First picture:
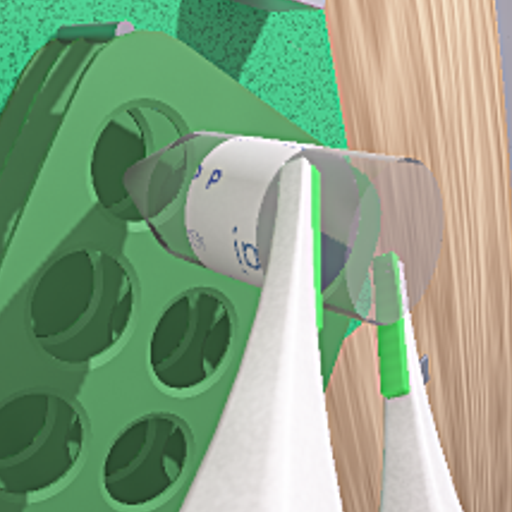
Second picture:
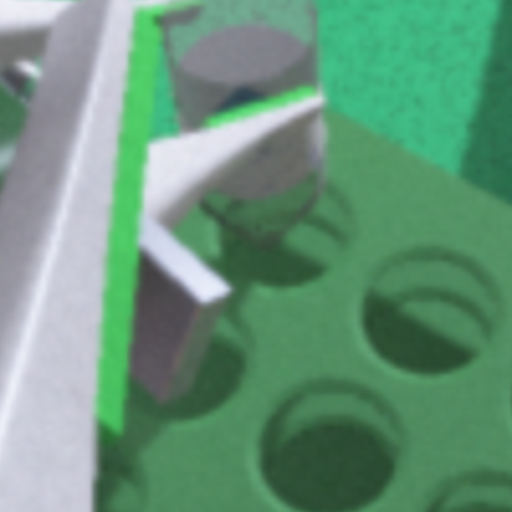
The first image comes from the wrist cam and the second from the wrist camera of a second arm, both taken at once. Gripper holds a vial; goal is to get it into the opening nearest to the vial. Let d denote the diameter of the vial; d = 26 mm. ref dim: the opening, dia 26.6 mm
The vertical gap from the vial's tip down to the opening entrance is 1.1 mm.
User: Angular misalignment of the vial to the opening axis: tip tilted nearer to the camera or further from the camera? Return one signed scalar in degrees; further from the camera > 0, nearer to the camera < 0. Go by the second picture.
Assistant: 0

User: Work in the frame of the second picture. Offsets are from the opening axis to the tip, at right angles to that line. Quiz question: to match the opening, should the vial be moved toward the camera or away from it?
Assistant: Away from it

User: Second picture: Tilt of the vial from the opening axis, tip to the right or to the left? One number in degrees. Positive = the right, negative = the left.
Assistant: 0
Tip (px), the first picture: (135, 179)
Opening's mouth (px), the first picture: (143, 165)
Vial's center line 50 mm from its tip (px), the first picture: (299, 220)
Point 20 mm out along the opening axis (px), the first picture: (198, 178)
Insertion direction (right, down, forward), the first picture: [-0.75, -0.05, 0.65]
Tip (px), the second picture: (265, 236)
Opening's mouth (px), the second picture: (282, 228)
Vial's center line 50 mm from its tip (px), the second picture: (247, 92)
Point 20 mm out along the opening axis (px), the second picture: (276, 175)
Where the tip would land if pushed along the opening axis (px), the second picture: (265, 238)
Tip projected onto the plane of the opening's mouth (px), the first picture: (132, 178)
